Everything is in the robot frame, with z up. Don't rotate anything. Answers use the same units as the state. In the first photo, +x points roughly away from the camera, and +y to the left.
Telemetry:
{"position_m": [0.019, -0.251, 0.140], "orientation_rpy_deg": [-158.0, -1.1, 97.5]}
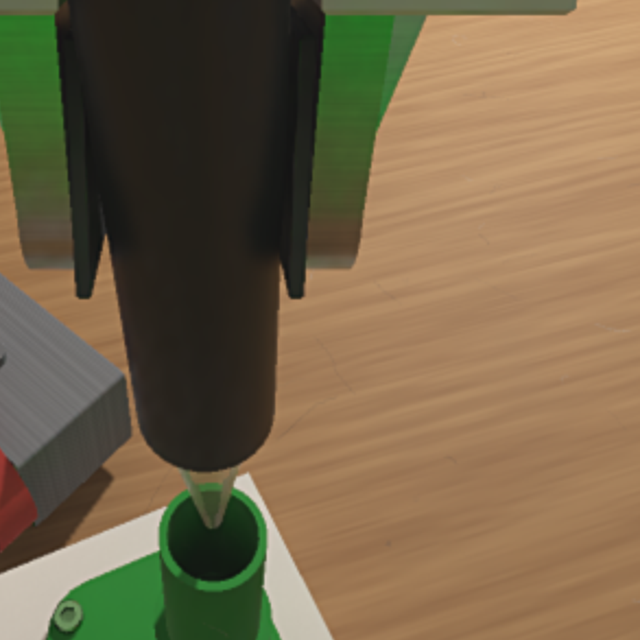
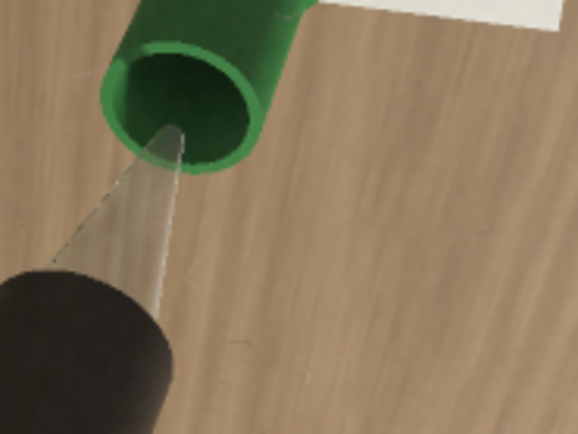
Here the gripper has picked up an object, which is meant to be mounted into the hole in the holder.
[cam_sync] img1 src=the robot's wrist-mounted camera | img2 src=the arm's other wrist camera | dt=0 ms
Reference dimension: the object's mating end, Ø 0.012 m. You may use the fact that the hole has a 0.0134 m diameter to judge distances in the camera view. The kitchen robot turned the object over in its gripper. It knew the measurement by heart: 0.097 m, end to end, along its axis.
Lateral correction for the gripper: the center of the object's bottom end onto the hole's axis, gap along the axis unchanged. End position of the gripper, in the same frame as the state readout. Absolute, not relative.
[0.019, -0.251, 0.140]
